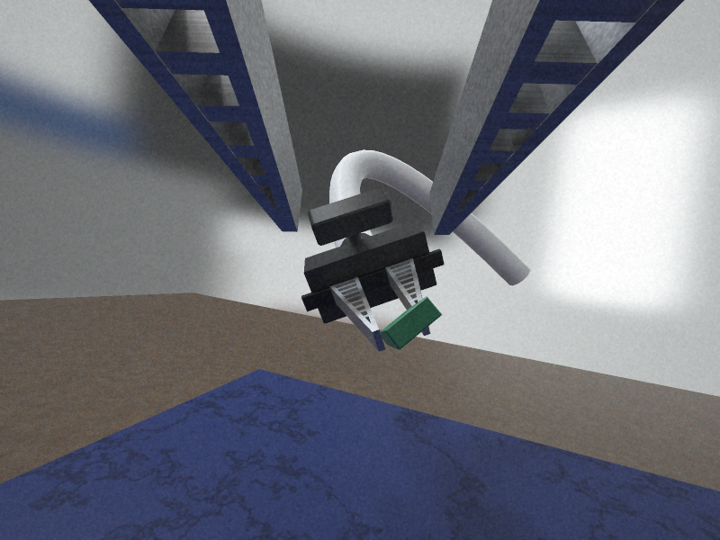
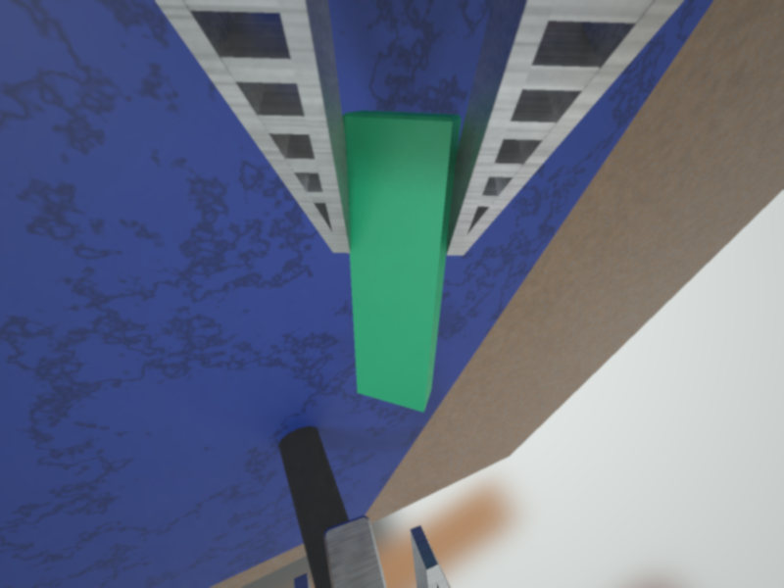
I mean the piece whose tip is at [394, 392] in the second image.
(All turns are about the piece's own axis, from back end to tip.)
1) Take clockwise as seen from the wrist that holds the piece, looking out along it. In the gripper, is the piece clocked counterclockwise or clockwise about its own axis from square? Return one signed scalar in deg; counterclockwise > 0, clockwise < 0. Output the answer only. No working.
-19

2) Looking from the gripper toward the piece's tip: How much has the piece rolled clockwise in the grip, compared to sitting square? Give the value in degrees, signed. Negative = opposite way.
19

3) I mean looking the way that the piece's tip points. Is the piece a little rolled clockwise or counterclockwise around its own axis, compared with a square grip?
clockwise

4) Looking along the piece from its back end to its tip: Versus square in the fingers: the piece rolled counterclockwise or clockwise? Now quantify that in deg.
19 degrees clockwise
